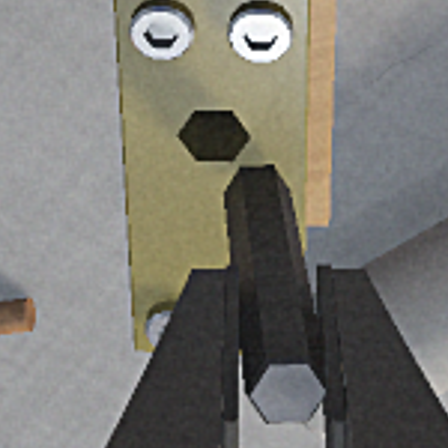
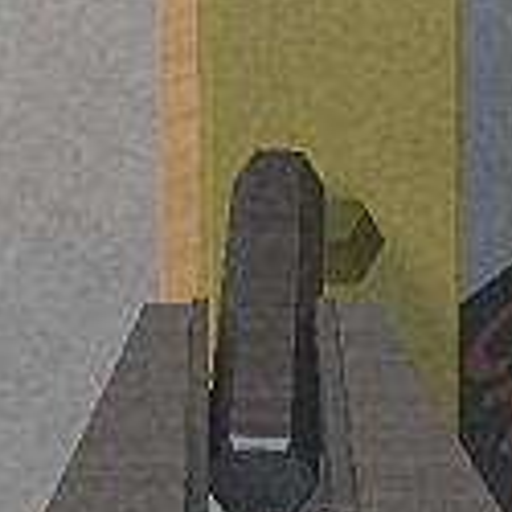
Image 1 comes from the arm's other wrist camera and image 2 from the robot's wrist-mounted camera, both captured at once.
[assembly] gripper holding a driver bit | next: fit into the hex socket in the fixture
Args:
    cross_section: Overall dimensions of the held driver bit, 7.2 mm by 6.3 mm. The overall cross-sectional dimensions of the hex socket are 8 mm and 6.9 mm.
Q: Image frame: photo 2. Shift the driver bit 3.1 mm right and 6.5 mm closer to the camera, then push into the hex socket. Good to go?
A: Not yet. That move goes the wrong way. Tilt the driver bit's tail end 10° right and 11° closer to the camera, pivoting on its tip. Move the driver bit 3.1 mm right and 6.5 mm farther from the camera. Then slide it straight in.
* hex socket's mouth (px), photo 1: [214, 136]
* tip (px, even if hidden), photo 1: [256, 189]
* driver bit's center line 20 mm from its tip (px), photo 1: [274, 304]
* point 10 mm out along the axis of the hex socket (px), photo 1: [207, 203]
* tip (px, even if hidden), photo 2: [279, 182]
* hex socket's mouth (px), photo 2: [335, 241]
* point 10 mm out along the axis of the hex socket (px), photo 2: [351, 296]
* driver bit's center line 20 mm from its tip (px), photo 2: [268, 353]
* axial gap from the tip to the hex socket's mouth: 1.8 mm
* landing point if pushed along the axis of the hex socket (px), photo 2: [277, 174]
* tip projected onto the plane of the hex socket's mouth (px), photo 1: [257, 178]
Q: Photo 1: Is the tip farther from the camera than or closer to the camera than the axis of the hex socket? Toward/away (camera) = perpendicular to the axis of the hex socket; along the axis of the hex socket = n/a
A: farther
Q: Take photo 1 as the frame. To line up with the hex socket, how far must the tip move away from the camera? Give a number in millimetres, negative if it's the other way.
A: -5.3
